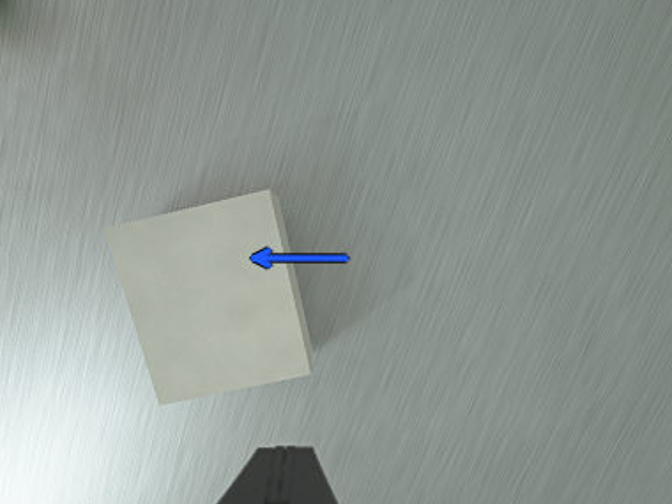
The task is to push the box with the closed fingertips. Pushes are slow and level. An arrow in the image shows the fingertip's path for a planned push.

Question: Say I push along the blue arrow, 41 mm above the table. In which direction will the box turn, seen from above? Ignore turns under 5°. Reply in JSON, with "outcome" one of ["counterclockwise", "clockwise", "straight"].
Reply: {"outcome": "counterclockwise"}
